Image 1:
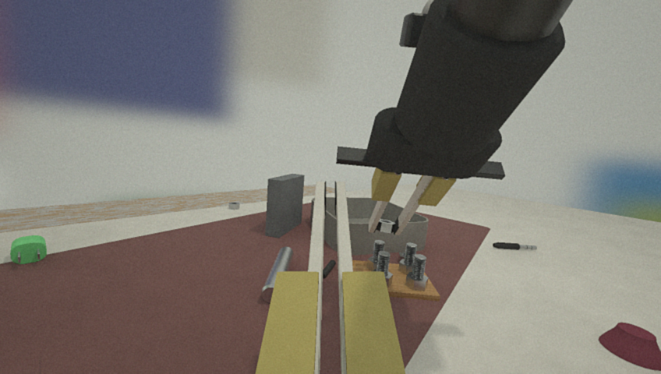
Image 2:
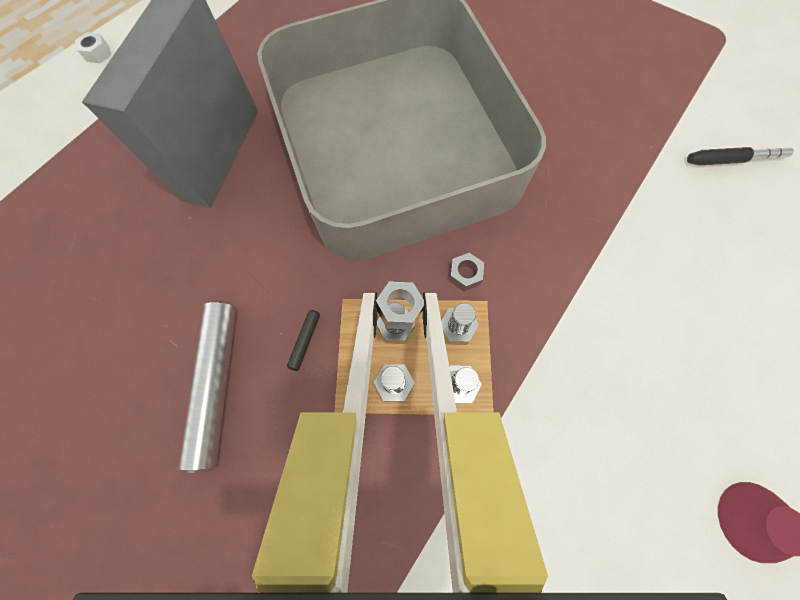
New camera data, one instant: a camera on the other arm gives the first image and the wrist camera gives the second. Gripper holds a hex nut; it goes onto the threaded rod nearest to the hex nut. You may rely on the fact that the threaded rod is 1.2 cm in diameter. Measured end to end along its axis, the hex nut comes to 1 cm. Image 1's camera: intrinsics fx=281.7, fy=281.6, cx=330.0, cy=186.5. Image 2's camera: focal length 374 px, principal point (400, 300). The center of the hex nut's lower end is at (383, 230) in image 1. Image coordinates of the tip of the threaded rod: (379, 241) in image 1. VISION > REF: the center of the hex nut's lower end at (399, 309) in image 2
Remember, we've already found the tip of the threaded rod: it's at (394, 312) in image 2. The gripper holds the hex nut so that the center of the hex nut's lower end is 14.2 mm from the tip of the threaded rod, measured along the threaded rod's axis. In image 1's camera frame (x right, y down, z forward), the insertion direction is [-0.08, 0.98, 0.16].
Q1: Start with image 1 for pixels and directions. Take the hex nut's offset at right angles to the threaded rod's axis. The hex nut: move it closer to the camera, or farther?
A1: Farther

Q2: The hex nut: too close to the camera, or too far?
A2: Too close

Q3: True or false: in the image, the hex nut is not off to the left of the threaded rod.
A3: True

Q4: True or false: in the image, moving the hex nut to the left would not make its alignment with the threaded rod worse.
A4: True

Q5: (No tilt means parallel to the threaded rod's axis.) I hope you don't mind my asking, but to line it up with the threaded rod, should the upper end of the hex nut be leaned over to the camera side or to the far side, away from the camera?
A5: Camera side

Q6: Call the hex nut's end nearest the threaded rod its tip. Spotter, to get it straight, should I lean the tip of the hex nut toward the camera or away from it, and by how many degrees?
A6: Away from the camera, 4.9°
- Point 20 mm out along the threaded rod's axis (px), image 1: (381, 224)
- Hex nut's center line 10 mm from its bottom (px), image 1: (385, 221)
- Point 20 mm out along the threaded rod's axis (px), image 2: (393, 300)
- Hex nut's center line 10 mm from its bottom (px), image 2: (400, 301)
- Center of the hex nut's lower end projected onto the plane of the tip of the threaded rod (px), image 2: (399, 317)
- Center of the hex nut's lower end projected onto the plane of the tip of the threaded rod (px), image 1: (382, 242)

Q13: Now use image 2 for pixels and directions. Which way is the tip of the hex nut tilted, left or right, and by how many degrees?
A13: Left, 5.5 degrees

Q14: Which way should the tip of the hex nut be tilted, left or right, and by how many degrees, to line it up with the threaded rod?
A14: Right, 5.5 degrees
